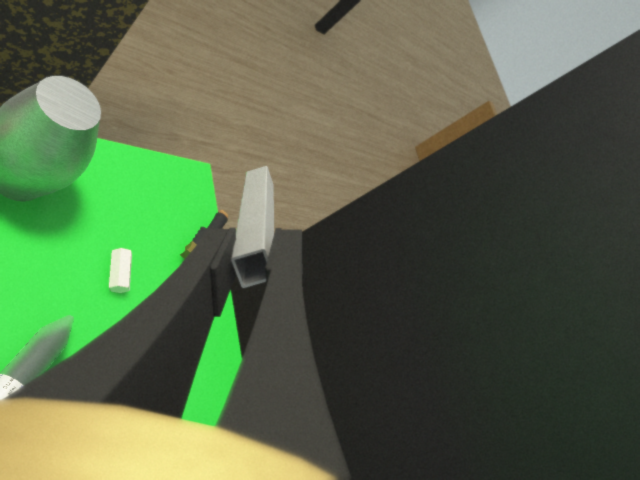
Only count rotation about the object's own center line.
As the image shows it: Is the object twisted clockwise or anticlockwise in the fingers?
anticlockwise
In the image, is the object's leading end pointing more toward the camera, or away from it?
away
